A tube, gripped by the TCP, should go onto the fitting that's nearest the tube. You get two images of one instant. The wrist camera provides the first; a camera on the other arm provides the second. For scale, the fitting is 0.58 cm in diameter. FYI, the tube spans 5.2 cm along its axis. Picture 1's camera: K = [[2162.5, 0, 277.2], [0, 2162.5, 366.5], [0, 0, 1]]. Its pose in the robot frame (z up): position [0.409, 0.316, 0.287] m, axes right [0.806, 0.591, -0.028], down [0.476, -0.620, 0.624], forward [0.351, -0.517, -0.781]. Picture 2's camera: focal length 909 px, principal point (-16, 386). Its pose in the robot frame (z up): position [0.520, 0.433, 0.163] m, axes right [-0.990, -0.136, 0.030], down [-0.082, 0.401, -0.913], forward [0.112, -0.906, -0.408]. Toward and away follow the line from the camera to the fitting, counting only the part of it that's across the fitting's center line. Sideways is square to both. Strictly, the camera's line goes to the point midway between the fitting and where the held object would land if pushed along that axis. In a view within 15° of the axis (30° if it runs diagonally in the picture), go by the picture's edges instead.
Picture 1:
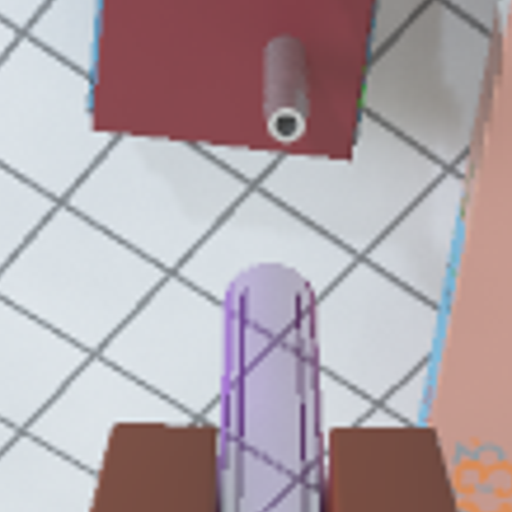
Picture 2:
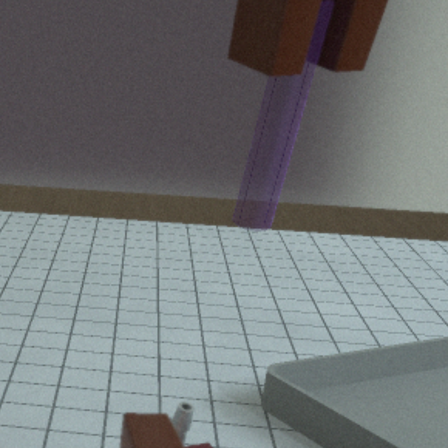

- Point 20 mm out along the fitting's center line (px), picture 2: (204, 349)
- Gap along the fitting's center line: 57.6 mm
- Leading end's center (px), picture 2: (251, 223)
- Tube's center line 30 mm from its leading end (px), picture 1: (271, 452)
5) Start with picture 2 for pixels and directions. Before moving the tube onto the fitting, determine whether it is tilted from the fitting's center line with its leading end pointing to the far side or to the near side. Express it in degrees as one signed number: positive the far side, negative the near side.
-1.7
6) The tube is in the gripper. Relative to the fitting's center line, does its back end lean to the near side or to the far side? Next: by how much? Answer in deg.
Far side, 1.7 degrees
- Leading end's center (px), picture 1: (269, 303)
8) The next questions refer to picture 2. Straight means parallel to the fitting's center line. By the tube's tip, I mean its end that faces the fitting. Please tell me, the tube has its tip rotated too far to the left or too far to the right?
Too far to the right.
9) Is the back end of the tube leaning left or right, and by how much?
Left, 2.6°
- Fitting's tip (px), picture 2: (186, 406)
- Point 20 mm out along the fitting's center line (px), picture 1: (287, 180)
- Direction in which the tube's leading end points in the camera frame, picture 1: [-0.01, -0.47, 0.88]
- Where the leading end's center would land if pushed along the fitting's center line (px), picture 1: (271, 120)
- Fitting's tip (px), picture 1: (286, 125)
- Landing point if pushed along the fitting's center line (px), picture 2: (193, 406)
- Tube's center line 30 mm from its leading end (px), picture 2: (283, 102)
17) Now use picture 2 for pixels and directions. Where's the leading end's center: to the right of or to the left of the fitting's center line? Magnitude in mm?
Right, 1.8 mm
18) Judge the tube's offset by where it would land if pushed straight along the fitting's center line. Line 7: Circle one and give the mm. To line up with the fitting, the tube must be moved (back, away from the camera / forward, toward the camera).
Forward, toward the camera, 1.1 mm
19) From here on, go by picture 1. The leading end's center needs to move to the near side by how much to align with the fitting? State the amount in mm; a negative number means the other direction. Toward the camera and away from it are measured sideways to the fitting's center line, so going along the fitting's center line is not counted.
-0.6
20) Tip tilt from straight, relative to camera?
3.1° toward the camera.
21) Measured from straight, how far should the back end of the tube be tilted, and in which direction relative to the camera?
3.1°, toward the camera
